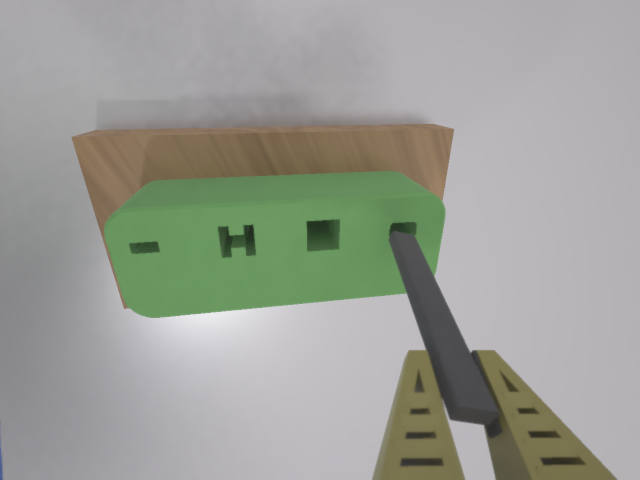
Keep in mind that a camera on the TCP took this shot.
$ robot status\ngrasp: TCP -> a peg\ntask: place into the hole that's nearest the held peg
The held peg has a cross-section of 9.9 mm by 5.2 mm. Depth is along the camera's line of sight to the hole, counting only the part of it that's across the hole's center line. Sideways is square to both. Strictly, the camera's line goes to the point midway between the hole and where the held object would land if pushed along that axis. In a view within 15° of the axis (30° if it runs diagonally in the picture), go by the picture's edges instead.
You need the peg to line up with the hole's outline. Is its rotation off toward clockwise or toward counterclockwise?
It's off toward clockwise.
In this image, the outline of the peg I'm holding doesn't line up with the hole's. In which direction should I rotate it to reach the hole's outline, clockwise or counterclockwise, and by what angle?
Counterclockwise, 14°.
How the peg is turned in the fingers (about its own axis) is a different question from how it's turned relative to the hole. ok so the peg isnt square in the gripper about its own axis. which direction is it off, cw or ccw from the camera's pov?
cw
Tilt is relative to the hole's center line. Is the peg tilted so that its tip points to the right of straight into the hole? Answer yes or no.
yes
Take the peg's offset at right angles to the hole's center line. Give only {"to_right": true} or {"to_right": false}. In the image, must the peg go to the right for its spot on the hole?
{"to_right": true}
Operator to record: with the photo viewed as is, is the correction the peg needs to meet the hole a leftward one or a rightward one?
Rightward
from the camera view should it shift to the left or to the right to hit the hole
to the right
